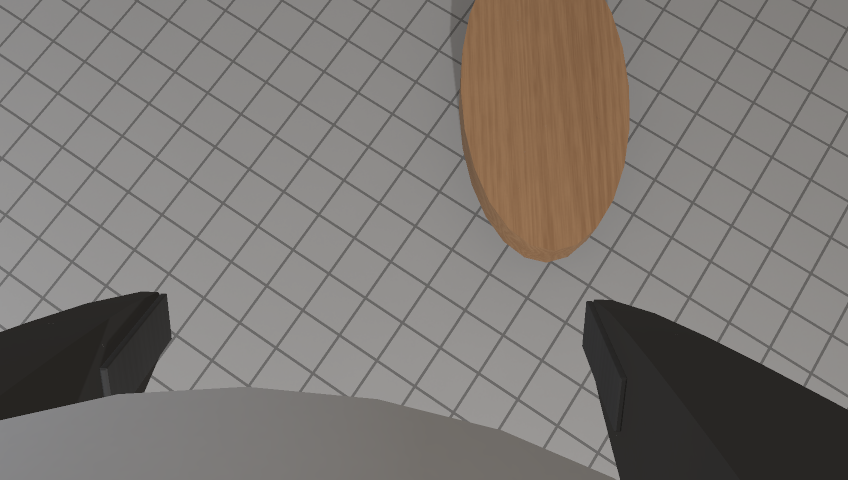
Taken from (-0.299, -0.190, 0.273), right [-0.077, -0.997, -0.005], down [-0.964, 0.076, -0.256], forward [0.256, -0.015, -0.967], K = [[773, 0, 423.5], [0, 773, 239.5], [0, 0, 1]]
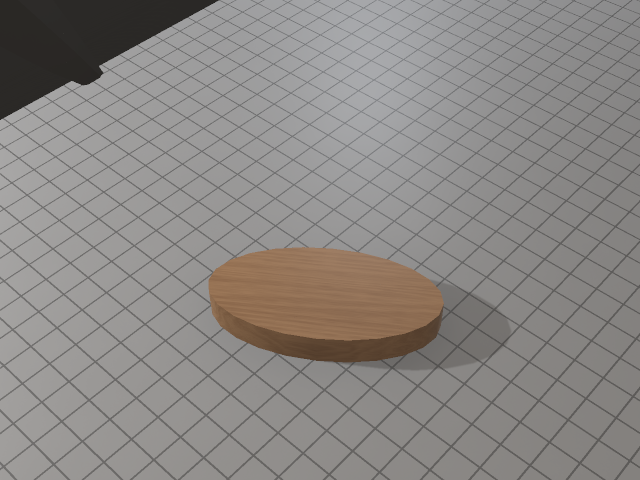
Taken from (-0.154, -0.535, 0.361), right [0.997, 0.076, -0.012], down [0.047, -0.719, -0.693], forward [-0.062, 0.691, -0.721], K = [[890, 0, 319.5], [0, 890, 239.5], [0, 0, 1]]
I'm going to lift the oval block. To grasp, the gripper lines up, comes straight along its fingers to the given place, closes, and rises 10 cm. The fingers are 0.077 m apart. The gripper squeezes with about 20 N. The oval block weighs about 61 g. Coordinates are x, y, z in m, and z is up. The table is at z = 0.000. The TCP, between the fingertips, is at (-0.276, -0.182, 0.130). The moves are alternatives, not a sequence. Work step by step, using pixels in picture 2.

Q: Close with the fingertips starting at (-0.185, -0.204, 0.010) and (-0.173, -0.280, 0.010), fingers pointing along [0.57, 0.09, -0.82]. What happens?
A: Open fingertips: (317, 247) and (330, 363)
Their height above the table: 0.010 m
Way in: clear.
The fingers overlap it by 0.013 m from their tips.
Width at the pads: 0.062 m
Once gripped, the pads press on it about 5° from head-on.
Weight: about 61 g
Center of mass: (324, 302)
The pads can hold that.
Answer: It's held firmly, and lifts cleanly.

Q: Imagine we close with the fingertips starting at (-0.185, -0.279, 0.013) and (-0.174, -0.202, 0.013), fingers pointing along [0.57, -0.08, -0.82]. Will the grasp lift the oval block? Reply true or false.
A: Open fingertips: (305, 355) and (337, 242)
Their height above the table: 0.013 m
Way in: clear.
The fingers overlap it by 0.009 m from their tips.
Width at the pads: 0.059 m
Once gripped, the pads press on it head-on.
Weight: about 61 g
Center of mass: (324, 302)
The pads can hold that.
Answer: true

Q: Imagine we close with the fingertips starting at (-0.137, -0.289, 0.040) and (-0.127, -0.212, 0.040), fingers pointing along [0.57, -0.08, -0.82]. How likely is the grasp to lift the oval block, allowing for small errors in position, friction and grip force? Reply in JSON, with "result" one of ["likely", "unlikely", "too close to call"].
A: Open fingertips: (407, 344) and (430, 225)
Their height above the table: 0.040 m
Way in: clear.
Between the pads: nothing. They close 0.023 m short of it.
Answer: {"result": "unlikely"}

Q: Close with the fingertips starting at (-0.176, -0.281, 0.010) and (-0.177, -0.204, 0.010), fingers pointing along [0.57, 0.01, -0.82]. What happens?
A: Open fingertips: (324, 365) and (332, 249)
Their height above the table: 0.010 m
Way in: clear.
The fingers overlap it by 0.013 m from their tips.
Width at the pads: 0.059 m
Once gripped, the pads press on it head-on.
Weight: about 61 g
Center of mass: (324, 302)
The pads can hold that.
Answer: It's held firmly, and lifts cleanly.
